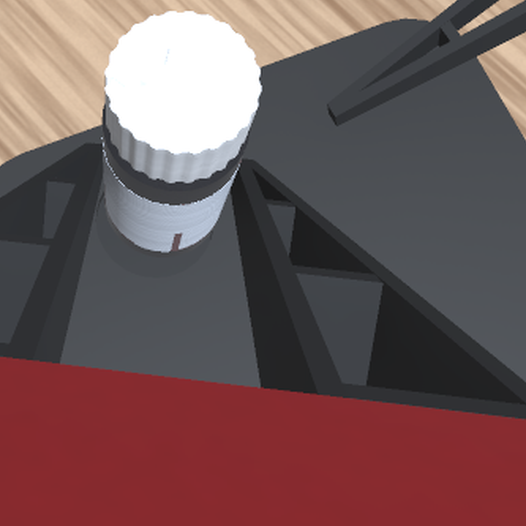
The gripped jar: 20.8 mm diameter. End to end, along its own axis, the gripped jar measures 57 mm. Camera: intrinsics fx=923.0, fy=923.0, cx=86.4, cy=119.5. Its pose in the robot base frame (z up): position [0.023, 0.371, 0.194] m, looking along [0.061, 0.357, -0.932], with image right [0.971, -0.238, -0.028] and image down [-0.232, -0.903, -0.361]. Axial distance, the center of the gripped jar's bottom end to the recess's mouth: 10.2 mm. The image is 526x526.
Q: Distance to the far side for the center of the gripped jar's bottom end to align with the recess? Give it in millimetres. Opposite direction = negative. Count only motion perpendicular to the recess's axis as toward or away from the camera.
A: -0.3
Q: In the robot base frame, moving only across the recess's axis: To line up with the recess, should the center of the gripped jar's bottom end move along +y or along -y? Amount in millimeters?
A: 0.0 mm
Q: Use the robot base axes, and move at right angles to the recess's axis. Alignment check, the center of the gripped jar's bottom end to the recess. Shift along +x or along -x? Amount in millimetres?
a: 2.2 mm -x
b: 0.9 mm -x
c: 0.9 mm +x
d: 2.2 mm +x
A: b
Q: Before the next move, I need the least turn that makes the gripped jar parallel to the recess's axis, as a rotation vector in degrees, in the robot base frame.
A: [0, 0, 0]
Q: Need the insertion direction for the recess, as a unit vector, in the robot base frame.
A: [0.00, 0.00, -1.00]
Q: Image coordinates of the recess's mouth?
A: (154, 219)
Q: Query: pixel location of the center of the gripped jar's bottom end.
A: (161, 204)
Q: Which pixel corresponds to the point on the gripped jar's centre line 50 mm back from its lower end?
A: (179, 100)
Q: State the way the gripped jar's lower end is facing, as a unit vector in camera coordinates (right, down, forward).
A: [0.03, 0.36, 0.93]
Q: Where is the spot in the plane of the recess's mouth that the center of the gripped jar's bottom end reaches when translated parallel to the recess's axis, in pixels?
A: (159, 218)
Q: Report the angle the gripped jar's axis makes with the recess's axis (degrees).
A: 0°
